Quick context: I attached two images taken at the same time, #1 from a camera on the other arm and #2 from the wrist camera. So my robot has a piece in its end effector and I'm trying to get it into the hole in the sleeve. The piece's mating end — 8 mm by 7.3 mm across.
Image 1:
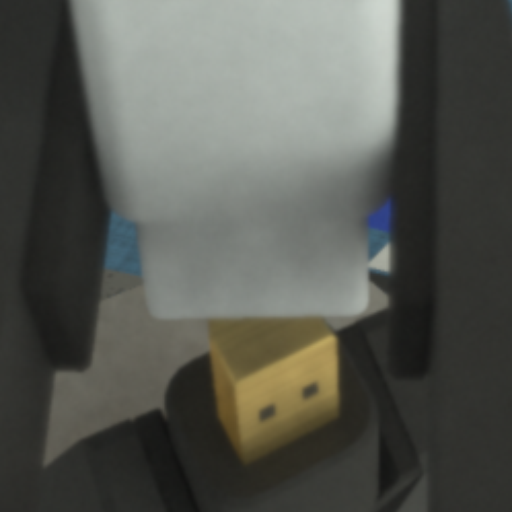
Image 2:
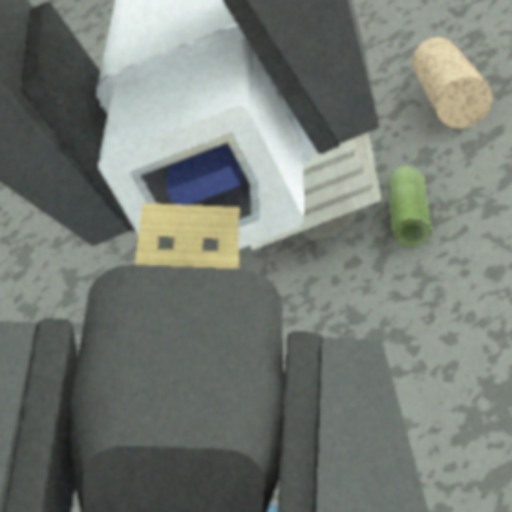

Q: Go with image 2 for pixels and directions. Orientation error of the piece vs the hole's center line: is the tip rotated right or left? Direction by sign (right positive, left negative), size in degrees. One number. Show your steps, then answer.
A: Tip at [189, 240]
30 mm back along its center line: [173, 500]
If it were straight, that would be at [167, 497]
The difference has a component of 5.8 px right
At about 15.07 px/mm, that's 5.8 / 15.07 = 0.4 mm
Its tail end leans asin(0.4 / 30) = 1° that way, so its tip points left
Answer: -1

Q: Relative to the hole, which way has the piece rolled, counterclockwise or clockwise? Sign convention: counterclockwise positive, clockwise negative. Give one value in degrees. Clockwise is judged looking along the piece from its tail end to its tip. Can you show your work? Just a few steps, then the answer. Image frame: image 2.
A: Across its tip, its midline runs from [141, 238] to [237, 242]
Matched to the hole, that would run from [146, 256] to [232, 223]
So it's rolled about 27° clockwise
Answer: -27

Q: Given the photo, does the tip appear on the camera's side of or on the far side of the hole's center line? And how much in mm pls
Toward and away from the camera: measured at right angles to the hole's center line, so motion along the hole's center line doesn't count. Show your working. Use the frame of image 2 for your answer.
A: Image 2: tip at [189, 240], hole at [202, 192]
Image 1: tip at [263, 320], hole at [260, 226]
Let g be the gap along the axis, d the offset away from image 2's camera, and s the offset to the right in image 2
s ≈ -0.8 mm
In image 2 it looks 4.0 mm out along the axis: 0.54 g + 0.84 d = 4.0
In image 1 it looks 6.6 mm out along the axis: 0.56 g - 0.75 d - 0.34 s = 6.6
Solving: g = 9.5 mm, d = -1.3 mm
Answer: camera's side, 1.3 mm

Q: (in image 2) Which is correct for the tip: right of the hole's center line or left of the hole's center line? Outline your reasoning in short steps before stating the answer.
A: Tip at [189, 240], hole at [202, 192]
Gap along the axis ≈ 9.4 mm
Pushed straight in, it lands at [194, 179]
Its miss has a component of 9.4 px left
Scale that way ≈ 11.16 px/mm
Offset = 9.4 / 11.16 = 0.8 mm
Answer: left

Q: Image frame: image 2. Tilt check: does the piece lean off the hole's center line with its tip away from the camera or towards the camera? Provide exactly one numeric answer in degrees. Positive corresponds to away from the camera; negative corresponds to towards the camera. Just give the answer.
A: 0

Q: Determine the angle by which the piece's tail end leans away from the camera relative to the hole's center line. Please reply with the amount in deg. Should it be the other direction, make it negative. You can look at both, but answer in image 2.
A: 0
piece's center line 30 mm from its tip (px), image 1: [279, 508]
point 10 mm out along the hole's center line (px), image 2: [198, 257]
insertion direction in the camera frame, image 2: [-0.02, -0.53, 0.85]
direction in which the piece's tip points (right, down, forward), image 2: [-0.04, -0.53, 0.84]
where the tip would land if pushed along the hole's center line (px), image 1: [258, 245]
